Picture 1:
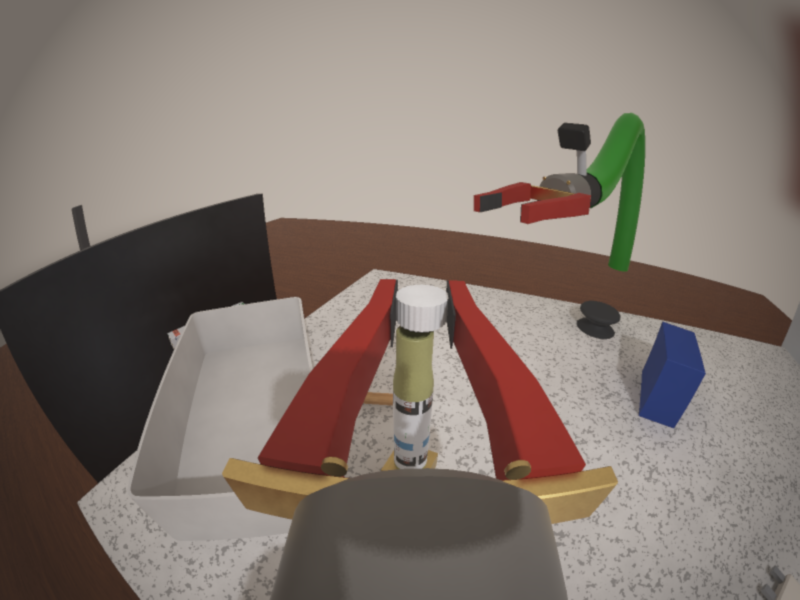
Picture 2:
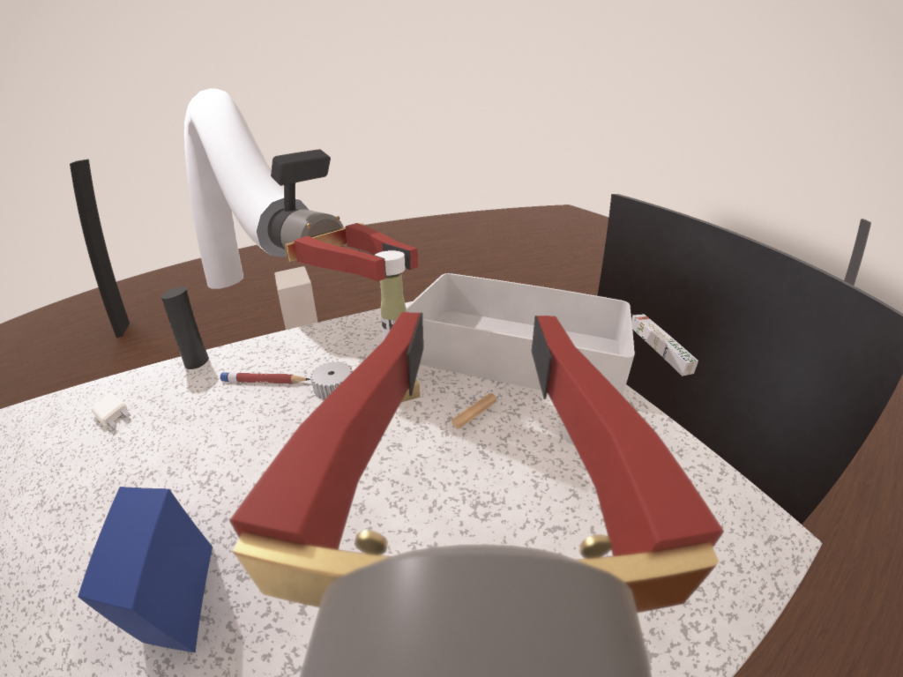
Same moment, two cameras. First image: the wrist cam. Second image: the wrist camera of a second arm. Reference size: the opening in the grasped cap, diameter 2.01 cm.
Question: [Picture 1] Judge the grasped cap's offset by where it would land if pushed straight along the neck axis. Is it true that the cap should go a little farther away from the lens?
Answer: No
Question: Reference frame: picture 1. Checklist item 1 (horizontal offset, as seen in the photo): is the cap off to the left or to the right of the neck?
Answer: Right
